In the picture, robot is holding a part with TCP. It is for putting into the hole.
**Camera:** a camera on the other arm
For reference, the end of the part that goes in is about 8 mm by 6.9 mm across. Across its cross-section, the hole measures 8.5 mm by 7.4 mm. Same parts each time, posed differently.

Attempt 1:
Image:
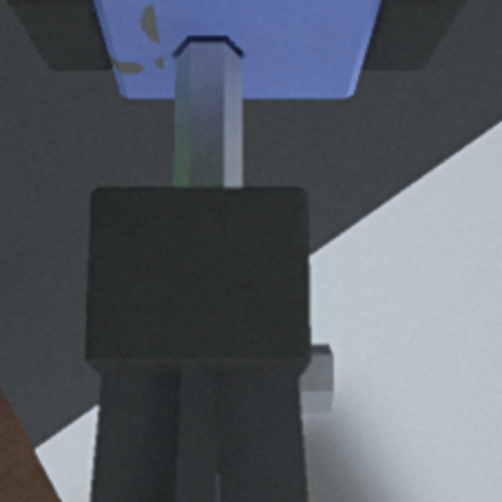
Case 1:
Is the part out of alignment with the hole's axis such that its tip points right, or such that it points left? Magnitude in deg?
0.0°
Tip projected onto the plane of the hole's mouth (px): (208, 55)

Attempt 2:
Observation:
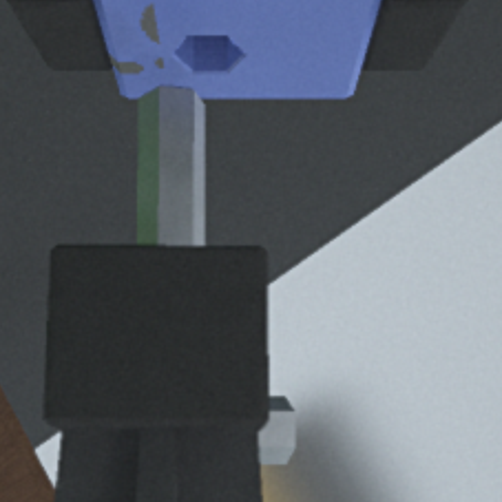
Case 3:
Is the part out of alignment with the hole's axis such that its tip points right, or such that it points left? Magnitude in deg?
Left, 0.4°
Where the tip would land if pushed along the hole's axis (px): (172, 53)

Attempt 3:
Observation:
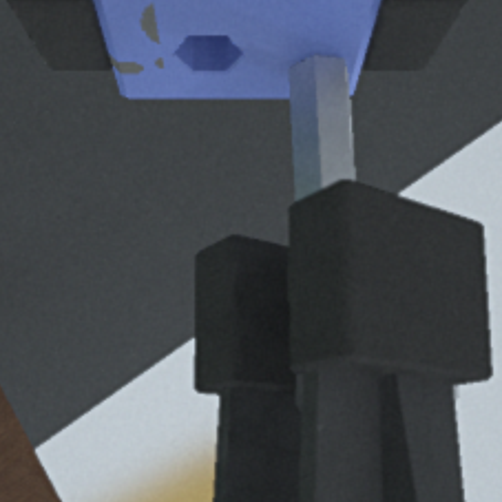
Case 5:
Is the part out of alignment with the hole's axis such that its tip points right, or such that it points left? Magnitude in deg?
Left, 2.2°
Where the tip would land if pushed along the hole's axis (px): (318, 66)

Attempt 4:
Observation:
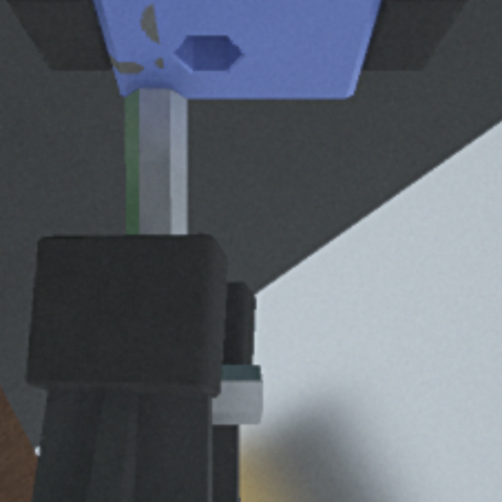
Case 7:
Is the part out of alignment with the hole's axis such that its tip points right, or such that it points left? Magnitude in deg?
Left, 0.8°
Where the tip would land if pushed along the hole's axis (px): (156, 89)

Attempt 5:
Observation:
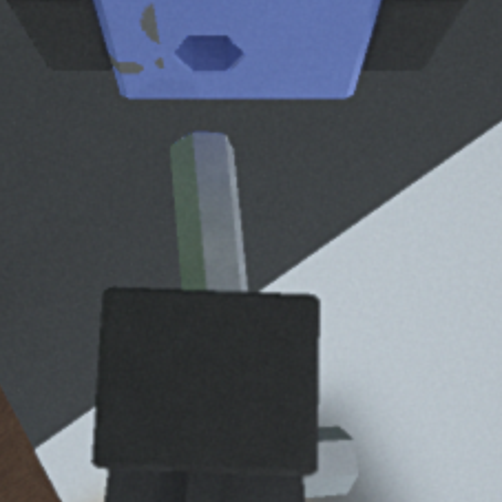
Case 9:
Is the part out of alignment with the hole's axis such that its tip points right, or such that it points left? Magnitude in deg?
Left, 5.4°
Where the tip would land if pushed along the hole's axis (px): (202, 67)
